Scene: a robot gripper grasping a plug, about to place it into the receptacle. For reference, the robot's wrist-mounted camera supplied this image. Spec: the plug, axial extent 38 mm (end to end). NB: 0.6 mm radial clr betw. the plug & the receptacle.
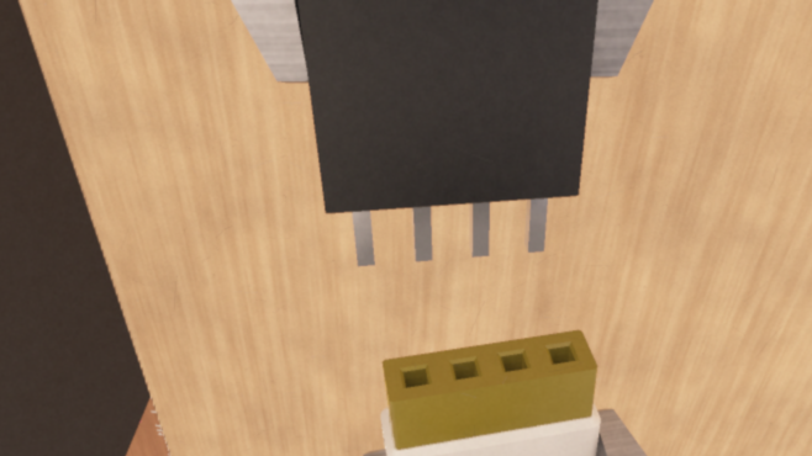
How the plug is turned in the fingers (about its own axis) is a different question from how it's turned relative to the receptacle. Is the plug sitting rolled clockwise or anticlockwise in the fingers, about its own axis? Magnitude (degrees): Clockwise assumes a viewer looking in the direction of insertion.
7 degrees anticlockwise
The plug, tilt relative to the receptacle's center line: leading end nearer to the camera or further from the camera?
Nearer
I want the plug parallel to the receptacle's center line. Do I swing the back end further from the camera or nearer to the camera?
Nearer
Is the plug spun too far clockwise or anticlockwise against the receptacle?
clockwise
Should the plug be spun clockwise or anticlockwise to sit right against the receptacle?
anticlockwise
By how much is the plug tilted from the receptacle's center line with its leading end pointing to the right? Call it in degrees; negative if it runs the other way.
-1
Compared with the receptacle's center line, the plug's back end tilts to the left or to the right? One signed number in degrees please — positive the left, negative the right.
-1
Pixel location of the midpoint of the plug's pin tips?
[451, 254]
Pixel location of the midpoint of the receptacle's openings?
[489, 364]
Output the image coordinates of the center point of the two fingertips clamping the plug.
[448, 67]
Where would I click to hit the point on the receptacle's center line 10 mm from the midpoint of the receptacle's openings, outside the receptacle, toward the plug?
[489, 317]
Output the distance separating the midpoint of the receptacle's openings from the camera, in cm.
13.4 cm
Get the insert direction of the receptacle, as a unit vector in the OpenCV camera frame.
[0.00, 0.72, 0.69]
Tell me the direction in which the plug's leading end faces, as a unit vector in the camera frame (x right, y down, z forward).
[-0.03, 0.76, 0.65]
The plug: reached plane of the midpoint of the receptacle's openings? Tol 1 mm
No
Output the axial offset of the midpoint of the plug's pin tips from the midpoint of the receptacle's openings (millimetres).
22.3
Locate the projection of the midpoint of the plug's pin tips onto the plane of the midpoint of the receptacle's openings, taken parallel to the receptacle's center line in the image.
[456, 365]
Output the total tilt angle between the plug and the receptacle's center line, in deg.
3
